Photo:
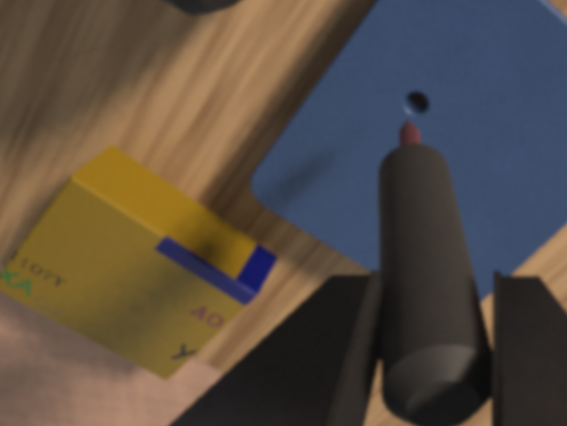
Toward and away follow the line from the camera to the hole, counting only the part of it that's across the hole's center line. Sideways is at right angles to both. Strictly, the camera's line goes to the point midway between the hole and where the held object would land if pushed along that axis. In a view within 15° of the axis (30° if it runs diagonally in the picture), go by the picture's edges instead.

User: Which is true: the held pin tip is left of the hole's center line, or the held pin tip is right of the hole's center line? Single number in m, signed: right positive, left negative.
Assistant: -0.0005
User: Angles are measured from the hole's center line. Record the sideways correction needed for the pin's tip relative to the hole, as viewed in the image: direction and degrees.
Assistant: Right, 10°
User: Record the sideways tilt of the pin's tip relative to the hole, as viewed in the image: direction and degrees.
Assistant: Left, 10°
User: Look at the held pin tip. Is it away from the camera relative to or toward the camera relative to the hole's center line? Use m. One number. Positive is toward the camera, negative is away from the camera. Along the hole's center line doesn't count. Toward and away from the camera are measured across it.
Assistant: 0.0013
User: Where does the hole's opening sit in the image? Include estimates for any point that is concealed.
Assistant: (416, 103)
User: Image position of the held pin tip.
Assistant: (407, 121)
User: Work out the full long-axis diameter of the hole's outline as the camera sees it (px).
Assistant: 24 px
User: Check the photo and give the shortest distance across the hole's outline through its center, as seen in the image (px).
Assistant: 21 px
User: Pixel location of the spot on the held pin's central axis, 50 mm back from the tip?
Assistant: (433, 327)
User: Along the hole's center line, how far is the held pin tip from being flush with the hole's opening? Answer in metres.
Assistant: 0.0114 m
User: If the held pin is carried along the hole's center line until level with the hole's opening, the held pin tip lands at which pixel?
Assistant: (415, 96)
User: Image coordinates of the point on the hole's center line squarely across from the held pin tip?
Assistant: (408, 128)
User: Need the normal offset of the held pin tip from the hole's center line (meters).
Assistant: 0.0014 m
